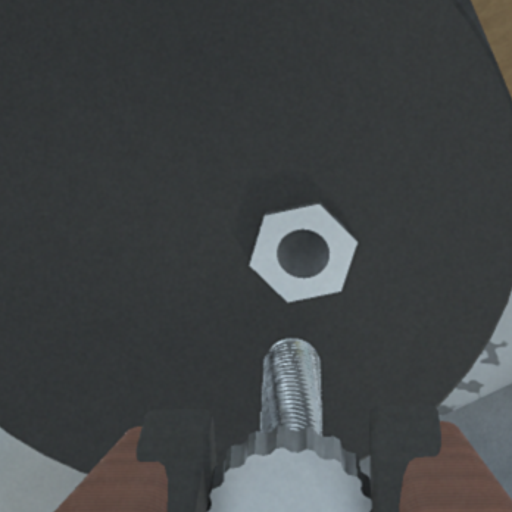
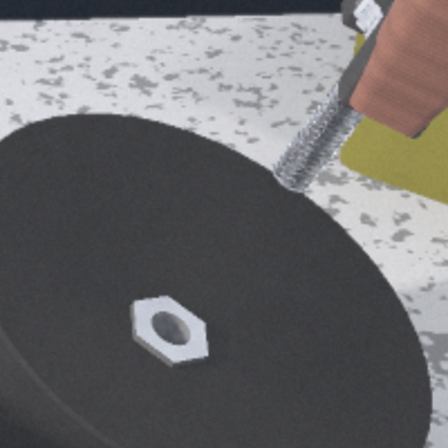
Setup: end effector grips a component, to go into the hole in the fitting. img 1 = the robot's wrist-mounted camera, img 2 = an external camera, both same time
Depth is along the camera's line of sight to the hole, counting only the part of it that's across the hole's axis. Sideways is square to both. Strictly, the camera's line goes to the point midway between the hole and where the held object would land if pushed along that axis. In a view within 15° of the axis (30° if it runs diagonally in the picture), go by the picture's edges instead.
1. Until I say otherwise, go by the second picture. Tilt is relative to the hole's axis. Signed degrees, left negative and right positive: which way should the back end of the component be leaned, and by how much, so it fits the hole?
-2°
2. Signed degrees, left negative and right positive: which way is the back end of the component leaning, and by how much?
+2°
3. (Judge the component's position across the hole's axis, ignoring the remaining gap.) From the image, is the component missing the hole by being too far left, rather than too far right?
No
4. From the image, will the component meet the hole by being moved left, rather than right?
Yes
